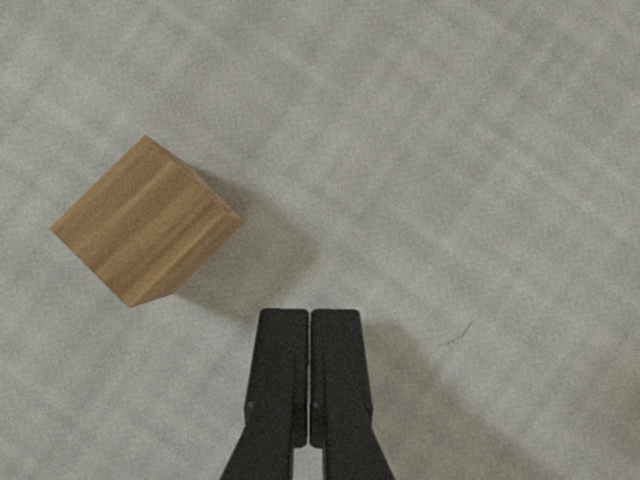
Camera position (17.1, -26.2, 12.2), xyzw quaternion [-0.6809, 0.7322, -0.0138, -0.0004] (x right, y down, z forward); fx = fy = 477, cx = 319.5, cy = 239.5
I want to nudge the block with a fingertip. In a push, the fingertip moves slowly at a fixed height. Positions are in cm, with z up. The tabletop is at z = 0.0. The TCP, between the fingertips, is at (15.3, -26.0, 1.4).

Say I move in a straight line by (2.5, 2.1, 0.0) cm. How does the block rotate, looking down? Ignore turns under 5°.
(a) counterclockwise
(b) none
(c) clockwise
a

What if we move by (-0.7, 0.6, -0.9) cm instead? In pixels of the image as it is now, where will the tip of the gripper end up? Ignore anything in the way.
(288, 351)

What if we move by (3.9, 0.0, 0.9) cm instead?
(295, 145)

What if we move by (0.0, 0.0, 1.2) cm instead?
(309, 338)

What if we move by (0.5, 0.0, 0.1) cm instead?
(308, 305)
